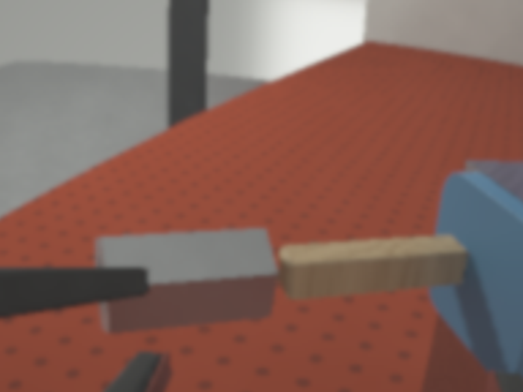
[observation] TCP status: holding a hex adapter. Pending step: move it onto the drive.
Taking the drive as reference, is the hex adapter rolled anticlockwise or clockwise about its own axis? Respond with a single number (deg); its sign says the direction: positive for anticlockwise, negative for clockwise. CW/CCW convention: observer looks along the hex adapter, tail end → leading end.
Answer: -3
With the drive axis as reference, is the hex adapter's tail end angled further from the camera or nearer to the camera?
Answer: nearer
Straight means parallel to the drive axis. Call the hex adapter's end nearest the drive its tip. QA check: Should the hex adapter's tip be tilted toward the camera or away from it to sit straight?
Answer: The tip should be tilted 10° toward the camera.
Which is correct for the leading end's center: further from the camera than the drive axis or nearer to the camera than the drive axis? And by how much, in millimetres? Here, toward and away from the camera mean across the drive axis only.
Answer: Can't tell exactly from this view: probably between 3.0 mm nearer and 12.0 mm further. A closer look or another angle would help.
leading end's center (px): (259, 272)
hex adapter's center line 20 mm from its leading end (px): (197, 277)
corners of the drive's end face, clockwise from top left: (279, 250), (287, 266), (285, 297), (277, 279)
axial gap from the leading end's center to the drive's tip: 6.0 mm
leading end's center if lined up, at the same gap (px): (263, 274)
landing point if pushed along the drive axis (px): (278, 270)
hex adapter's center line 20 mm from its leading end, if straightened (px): (195, 277)
